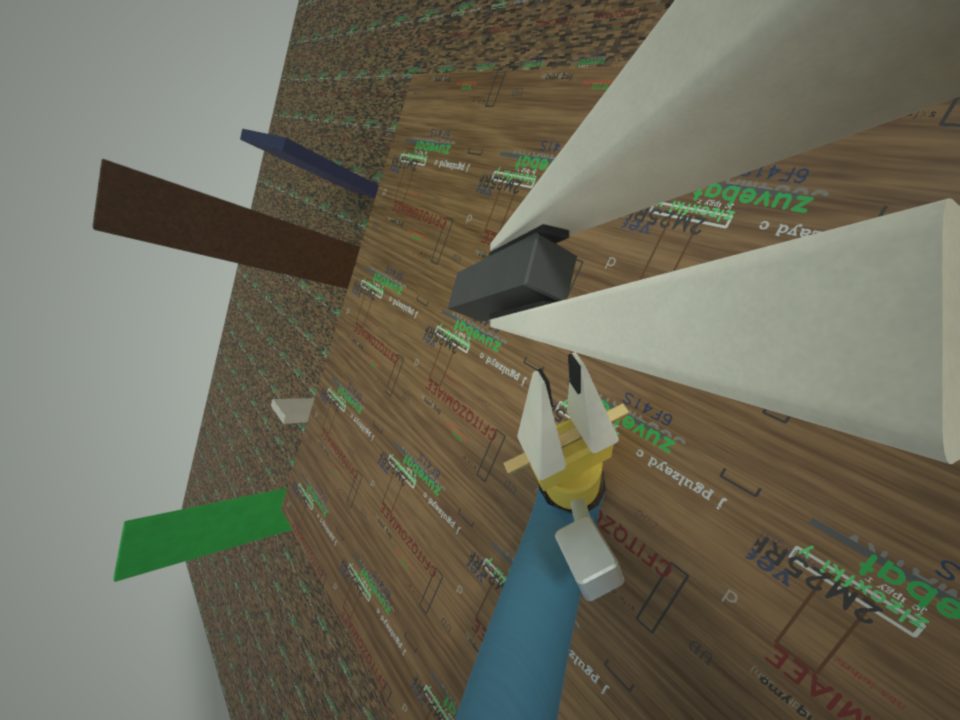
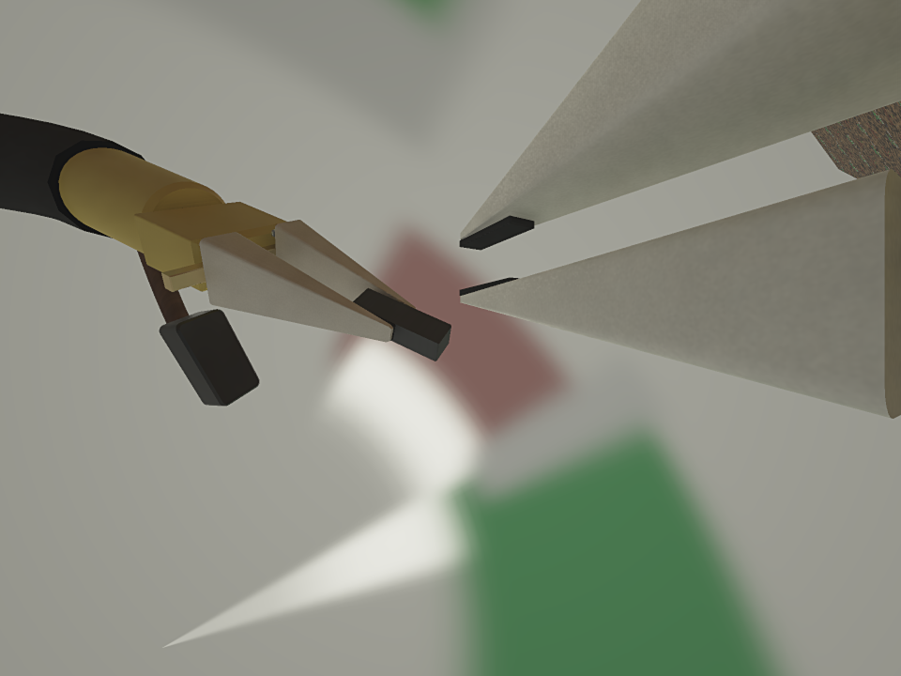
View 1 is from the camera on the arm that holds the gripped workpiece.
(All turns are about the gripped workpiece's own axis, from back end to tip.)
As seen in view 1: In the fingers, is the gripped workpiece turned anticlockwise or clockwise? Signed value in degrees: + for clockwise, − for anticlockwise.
16.5
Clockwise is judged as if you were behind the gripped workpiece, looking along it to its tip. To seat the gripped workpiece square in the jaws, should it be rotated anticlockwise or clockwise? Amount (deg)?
16.5 deg anticlockwise
